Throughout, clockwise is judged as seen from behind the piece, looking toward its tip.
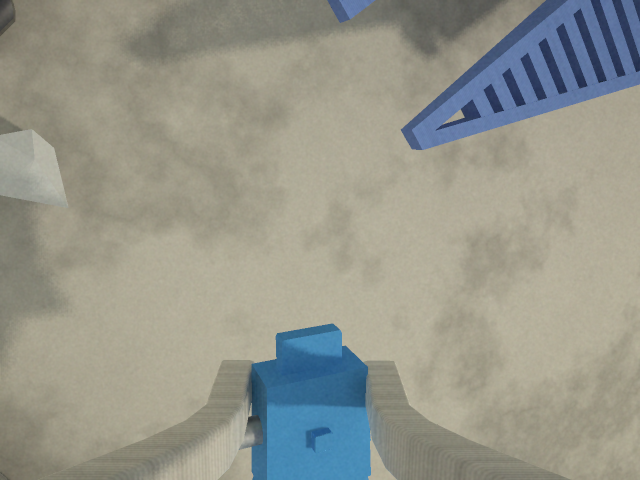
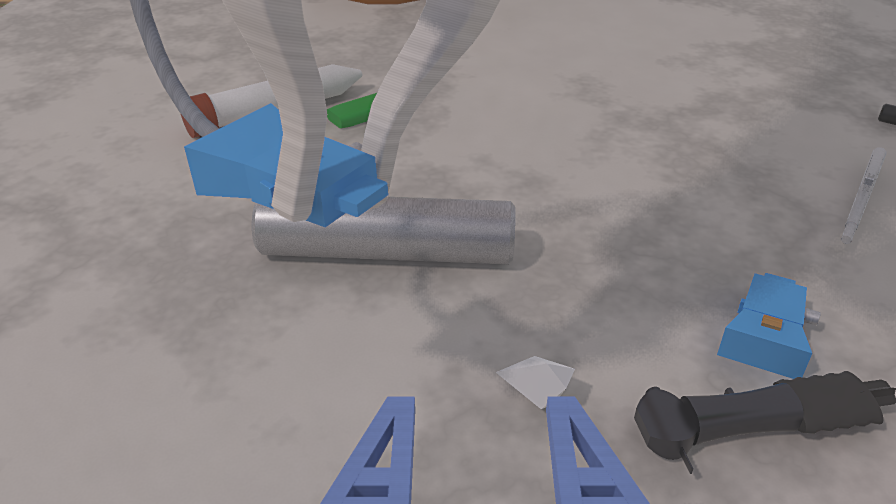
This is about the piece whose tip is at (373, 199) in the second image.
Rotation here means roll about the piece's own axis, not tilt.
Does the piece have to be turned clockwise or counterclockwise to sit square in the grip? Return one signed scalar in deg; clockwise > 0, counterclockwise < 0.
-22
